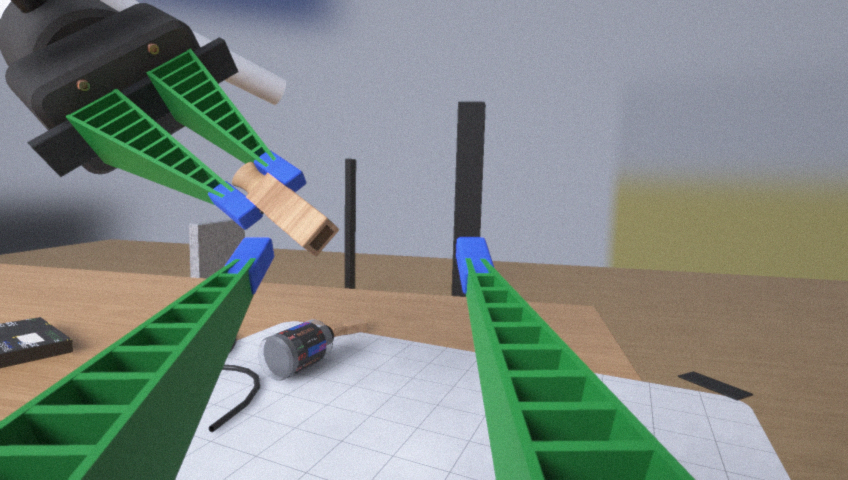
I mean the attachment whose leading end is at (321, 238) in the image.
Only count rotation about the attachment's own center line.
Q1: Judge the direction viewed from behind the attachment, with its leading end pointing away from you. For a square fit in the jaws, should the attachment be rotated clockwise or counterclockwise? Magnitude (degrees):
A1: 17 deg counterclockwise

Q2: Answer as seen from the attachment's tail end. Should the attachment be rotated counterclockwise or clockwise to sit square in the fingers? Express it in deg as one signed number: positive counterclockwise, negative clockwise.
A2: 17
